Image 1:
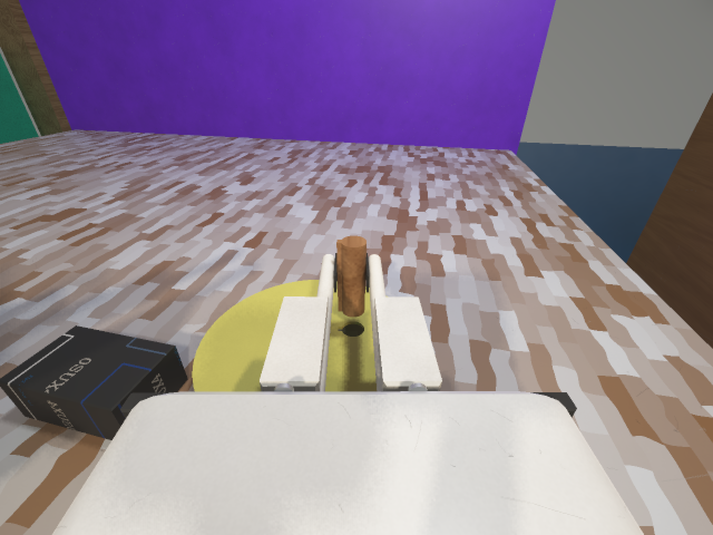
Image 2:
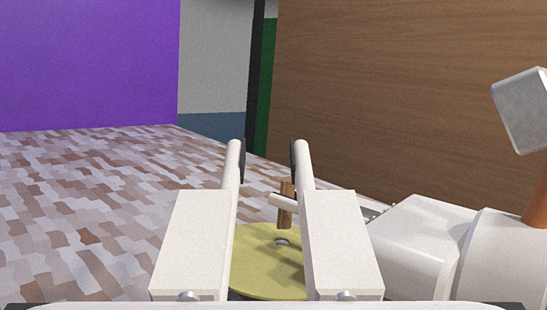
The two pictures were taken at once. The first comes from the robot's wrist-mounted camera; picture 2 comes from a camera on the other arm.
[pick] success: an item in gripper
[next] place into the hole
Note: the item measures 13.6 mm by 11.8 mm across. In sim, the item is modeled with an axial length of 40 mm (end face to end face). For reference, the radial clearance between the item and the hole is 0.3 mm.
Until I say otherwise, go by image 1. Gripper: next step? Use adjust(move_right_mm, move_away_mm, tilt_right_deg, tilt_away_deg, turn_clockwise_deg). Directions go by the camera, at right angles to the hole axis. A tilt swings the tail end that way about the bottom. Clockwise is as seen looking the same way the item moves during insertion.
adjust(0.0, 0.2, 0, 0, 0)
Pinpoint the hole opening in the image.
(353, 328)
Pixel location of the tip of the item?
(353, 309)
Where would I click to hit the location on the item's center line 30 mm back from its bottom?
(353, 259)
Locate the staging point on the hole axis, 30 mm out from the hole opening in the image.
(353, 282)
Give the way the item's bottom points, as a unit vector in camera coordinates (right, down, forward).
[-0.01, 0.85, 0.52]
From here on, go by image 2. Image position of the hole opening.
(282, 241)
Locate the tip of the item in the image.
(283, 226)
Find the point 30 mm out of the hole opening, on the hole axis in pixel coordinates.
(285, 206)
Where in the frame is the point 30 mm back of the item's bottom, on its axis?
(287, 191)
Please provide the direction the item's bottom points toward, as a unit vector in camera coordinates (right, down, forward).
[-0.09, 0.97, 0.24]
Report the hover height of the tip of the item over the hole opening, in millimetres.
13 mm
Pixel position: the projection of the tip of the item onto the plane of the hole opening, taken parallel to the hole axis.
(282, 241)
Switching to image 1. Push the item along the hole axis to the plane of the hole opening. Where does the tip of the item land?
(353, 329)
